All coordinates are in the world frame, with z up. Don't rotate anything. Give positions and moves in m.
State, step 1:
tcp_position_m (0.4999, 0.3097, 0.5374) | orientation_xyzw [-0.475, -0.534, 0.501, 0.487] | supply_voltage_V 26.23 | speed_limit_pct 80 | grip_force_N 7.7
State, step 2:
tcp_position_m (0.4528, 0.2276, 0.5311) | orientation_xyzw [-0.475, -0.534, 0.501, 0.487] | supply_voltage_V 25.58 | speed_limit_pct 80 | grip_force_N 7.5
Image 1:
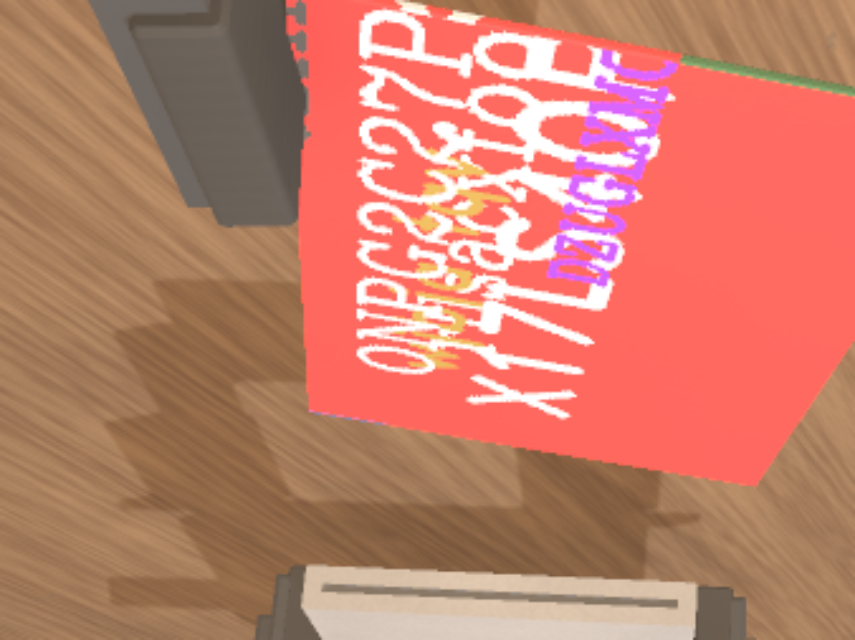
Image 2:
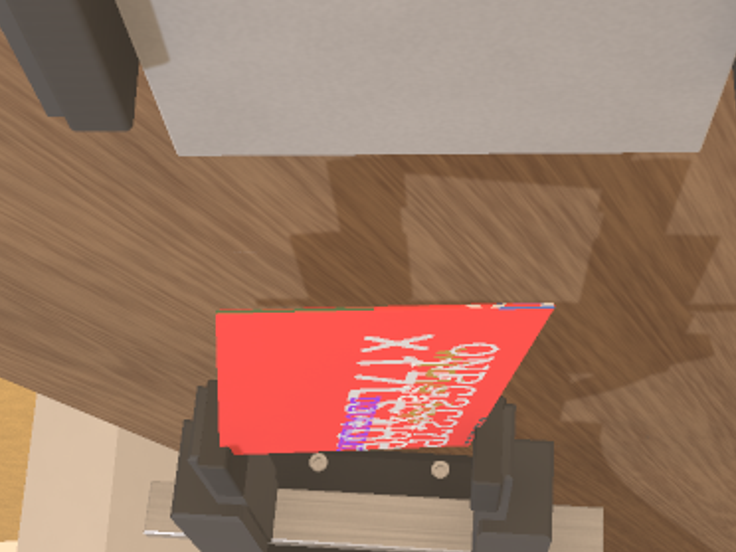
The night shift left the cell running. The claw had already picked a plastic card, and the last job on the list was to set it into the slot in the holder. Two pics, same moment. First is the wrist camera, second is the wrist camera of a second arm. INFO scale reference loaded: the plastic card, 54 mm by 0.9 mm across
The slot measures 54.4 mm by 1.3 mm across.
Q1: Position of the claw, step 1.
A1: (0.4999, 0.3097, 0.5374)

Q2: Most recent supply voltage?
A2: 25.58 V
